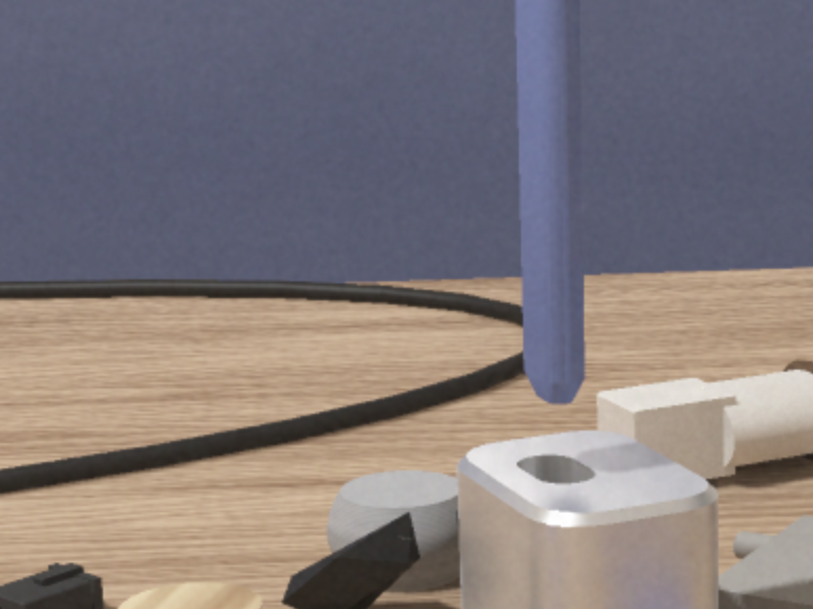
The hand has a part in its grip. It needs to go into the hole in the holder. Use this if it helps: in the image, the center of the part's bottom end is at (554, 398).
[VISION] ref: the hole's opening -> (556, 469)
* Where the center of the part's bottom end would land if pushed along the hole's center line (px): (556, 469)
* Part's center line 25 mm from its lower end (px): (551, 238)
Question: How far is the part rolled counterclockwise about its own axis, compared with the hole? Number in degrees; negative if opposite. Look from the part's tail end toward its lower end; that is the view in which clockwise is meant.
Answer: 0
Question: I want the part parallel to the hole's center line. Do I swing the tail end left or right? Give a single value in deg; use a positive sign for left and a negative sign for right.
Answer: 0
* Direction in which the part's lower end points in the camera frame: [0.01, 0.96, 0.29]
